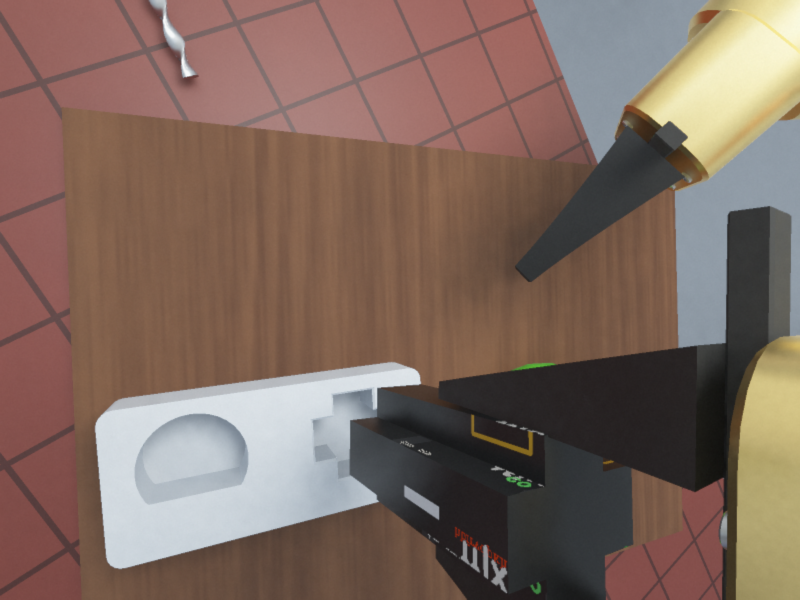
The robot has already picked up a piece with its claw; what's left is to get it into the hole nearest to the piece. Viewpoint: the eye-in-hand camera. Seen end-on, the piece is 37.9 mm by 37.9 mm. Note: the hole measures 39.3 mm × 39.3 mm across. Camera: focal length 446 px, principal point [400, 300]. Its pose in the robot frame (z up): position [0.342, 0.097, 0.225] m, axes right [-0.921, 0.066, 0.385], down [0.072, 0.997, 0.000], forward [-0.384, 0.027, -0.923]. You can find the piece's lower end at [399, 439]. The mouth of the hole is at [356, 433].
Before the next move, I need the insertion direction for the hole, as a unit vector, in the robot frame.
[0.00, 0.00, -1.00]
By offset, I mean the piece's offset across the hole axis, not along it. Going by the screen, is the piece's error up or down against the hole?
The error is up on the screen.
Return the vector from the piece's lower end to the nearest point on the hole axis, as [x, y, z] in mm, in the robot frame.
[-0.3, 13.7, 0.0]
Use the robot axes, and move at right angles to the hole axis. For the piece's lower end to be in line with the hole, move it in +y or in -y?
+y
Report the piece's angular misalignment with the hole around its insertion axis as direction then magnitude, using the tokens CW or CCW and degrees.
CW 5
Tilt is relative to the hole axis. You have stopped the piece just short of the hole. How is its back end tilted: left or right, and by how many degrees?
Right, 7°
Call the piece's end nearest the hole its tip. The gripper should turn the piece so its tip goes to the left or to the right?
So the tip goes to the right.
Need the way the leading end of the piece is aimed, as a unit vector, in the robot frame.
[0.12, 0.03, -0.99]
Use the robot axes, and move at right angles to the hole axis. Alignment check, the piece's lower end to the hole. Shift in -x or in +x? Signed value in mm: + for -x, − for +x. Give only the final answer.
0
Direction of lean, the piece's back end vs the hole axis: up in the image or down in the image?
Up
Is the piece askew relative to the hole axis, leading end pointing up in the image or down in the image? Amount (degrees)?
Down, 2°
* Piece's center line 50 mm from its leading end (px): [495, 485]
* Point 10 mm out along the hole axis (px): [362, 440]
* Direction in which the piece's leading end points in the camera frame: [-0.49, 0.04, 0.87]
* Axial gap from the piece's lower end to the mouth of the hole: 56 mm
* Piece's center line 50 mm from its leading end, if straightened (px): [476, 497]
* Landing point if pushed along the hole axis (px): [353, 405]
